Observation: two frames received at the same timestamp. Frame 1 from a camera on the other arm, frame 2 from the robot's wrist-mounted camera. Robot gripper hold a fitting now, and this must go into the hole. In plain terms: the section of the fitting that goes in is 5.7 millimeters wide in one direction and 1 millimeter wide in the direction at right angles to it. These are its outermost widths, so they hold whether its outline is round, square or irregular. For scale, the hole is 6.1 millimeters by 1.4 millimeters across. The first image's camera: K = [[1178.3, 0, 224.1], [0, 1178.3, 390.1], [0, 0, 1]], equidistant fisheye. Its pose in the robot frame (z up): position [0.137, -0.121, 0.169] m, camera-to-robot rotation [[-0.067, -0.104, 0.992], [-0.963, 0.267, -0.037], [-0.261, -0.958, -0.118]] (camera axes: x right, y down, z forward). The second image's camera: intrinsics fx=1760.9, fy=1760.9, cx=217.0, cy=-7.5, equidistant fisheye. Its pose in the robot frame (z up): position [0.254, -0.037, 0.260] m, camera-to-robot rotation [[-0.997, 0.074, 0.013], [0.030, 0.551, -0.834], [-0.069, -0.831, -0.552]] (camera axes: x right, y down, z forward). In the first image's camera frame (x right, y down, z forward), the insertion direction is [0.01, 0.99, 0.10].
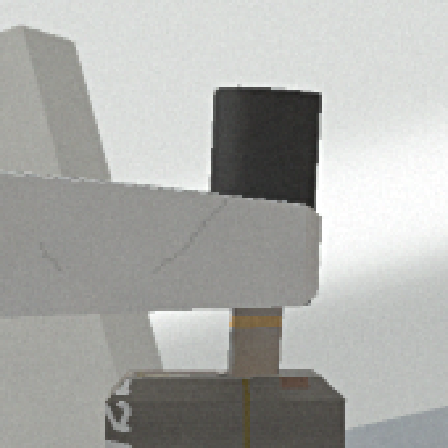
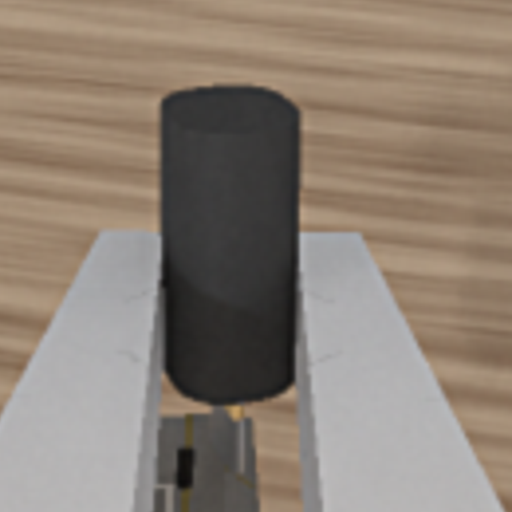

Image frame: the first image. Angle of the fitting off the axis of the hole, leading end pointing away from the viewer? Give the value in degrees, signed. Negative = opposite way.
4

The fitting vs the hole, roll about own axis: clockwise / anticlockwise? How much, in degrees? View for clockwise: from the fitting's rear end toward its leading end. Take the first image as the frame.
anticlockwise, 19°

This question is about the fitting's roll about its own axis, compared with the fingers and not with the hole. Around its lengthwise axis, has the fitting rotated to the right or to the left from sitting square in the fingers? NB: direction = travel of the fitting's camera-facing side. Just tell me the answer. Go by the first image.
right

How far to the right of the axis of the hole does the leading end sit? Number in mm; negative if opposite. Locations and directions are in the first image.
1

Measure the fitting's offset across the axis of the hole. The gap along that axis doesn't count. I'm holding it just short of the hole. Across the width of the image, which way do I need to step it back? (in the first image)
To the left.

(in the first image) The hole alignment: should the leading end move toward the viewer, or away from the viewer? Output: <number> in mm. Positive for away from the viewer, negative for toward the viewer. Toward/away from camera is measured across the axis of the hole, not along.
3

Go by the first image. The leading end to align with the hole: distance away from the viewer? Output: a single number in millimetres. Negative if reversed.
3

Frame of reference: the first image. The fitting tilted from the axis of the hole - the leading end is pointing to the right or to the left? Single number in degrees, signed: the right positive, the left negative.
-3

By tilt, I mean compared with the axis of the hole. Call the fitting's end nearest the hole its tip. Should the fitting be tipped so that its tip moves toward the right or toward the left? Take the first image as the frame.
Its tip should move toward the right.

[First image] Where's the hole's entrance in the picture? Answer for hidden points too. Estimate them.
(245, 374)

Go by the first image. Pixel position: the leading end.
(253, 375)

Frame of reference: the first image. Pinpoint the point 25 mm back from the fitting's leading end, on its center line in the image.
(266, 131)

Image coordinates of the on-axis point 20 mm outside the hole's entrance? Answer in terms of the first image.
(244, 185)

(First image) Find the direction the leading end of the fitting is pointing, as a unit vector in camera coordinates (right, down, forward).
[-0.05, 0.98, 0.18]

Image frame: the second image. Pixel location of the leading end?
(227, 458)

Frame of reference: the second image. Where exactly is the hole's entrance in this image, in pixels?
(185, 467)

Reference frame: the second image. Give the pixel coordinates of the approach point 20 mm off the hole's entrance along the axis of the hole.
(162, 241)

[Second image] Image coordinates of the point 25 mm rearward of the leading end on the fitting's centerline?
(229, 162)

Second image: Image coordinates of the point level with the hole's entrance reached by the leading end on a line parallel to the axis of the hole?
(227, 460)

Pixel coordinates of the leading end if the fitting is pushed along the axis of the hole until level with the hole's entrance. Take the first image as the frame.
(253, 377)
